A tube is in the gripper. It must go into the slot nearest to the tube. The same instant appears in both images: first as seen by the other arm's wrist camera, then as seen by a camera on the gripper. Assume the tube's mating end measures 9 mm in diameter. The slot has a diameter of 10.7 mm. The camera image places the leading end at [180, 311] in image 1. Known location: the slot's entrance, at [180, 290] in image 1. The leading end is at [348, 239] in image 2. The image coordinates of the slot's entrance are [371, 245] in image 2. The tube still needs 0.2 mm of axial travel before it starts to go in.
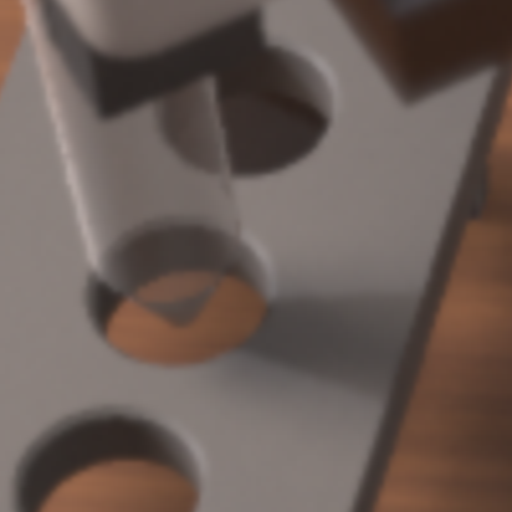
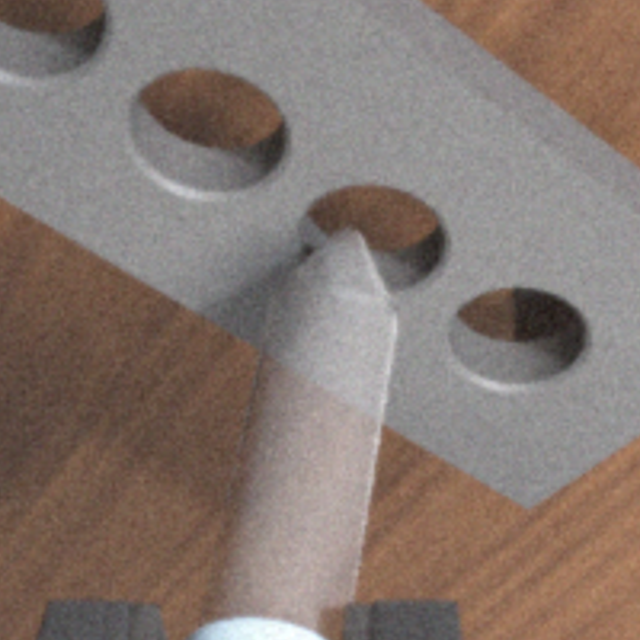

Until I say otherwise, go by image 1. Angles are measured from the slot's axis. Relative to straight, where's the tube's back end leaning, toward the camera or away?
It's leaning toward the camera.
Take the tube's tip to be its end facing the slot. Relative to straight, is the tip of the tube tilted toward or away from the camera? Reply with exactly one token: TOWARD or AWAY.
AWAY
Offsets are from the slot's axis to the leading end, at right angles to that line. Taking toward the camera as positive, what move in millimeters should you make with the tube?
-1.8 mm
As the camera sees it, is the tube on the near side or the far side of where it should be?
the near side
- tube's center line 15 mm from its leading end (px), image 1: [148, 168]
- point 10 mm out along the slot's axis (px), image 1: [158, 184]
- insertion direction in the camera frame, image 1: [0.02, 0.48, 0.88]
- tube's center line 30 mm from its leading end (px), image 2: [287, 559]
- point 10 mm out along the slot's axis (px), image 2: [366, 345]
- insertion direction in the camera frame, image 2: [0.00, -0.82, 0.58]
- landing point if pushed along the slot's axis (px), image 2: [348, 237]
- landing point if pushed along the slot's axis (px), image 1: [181, 314]
